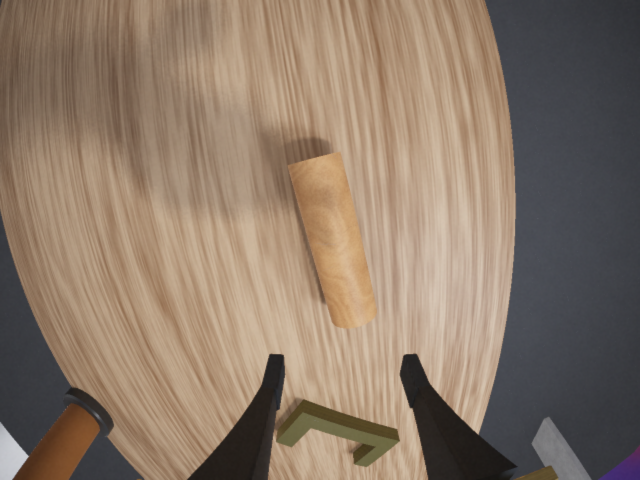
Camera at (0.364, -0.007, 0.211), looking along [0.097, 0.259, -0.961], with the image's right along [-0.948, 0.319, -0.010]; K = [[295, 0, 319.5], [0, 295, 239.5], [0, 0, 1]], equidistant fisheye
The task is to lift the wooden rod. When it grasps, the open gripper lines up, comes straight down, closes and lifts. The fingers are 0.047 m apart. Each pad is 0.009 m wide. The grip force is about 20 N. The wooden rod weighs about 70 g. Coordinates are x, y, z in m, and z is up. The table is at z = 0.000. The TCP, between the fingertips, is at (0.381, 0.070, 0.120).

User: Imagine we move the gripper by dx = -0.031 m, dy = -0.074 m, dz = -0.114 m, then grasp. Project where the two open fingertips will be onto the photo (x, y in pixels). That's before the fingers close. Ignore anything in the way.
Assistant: (310, 155) and (377, 157)

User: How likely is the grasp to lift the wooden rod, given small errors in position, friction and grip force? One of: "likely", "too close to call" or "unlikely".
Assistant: unlikely

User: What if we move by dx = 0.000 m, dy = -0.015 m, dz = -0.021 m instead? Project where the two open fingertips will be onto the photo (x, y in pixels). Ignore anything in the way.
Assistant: (277, 308) and (384, 310)

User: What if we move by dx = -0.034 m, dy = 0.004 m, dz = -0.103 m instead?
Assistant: (348, 260) and (412, 261)

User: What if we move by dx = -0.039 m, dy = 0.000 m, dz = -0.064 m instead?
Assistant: (360, 275) and (436, 275)

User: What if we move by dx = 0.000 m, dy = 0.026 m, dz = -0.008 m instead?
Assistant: (307, 393) and (406, 390)

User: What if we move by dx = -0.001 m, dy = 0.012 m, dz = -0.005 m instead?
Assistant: (297, 377) and (404, 376)

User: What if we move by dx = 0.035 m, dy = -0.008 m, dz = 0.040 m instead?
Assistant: (166, 434) and (308, 455)

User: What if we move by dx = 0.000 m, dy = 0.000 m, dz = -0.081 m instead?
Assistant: (299, 282) and (372, 283)

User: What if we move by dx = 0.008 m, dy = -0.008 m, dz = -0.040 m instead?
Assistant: (273, 306) and (365, 307)
